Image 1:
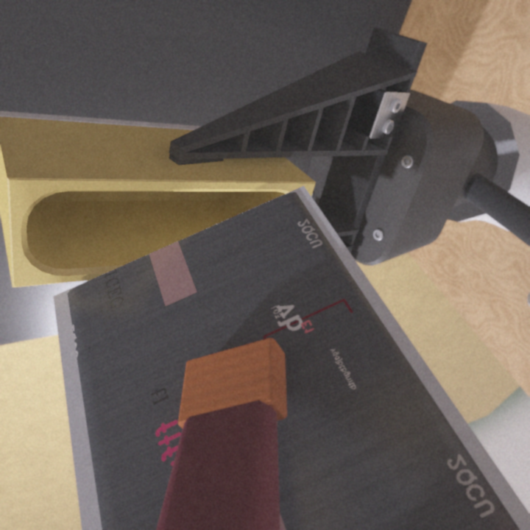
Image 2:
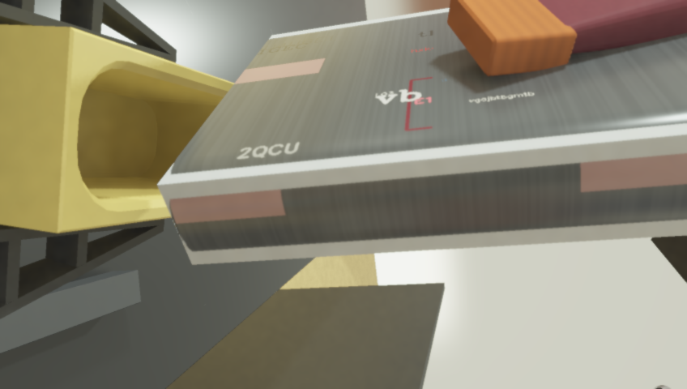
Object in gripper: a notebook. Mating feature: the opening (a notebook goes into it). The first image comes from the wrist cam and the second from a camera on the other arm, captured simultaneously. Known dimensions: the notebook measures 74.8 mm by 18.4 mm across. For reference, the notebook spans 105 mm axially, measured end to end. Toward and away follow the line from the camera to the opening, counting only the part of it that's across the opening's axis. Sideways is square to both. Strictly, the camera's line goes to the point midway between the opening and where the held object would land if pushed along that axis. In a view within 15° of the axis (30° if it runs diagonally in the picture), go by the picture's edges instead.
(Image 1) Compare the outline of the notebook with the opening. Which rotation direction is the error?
Counterclockwise
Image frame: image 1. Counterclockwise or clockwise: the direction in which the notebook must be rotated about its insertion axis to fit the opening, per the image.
clockwise
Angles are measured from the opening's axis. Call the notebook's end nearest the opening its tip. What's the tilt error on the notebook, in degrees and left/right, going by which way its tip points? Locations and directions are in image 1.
9° right
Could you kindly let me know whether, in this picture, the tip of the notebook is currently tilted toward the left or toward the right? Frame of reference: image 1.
The tip is tilted toward the right.
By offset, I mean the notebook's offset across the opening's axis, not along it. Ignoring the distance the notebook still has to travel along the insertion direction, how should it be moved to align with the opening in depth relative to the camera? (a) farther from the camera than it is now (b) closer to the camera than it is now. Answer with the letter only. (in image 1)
b
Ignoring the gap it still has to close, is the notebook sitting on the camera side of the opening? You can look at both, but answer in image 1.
No
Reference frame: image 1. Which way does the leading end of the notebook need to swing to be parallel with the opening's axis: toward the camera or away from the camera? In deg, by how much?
7 deg away
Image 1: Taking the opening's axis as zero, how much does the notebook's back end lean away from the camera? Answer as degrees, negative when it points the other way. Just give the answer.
7
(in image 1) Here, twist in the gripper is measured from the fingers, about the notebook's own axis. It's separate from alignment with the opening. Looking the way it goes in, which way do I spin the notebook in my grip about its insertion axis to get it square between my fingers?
Counterclockwise
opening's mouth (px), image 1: (180, 229)
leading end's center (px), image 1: (192, 257)
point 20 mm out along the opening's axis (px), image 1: (206, 268)
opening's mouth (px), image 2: (211, 145)
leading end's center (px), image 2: (240, 126)
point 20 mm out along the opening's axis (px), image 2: (294, 153)
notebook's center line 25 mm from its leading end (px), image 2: (351, 113)
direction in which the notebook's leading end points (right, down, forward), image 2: [-0.97, 0.08, 0.22]
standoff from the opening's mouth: 7 mm
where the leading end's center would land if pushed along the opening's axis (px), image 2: (209, 123)
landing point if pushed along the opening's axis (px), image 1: (183, 243)
